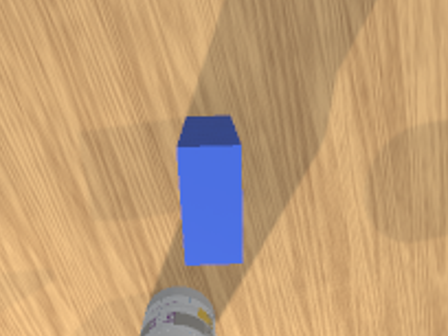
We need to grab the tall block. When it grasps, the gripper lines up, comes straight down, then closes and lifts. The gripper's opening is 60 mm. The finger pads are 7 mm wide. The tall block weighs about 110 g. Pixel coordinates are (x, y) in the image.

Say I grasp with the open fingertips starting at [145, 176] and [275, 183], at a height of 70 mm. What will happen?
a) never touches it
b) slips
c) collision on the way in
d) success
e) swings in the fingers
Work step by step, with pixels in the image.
Way in: clear.
The fingers overlap it by 35 mm from their tips.
Width at the pads: 25 mm
Once gripped, the pads press on it head-on.
Weight: about 110 g
Center of mass: [210, 180], 4 mm horizontally from the middle of where it's gripped
The pads can hold that.
Answer: d
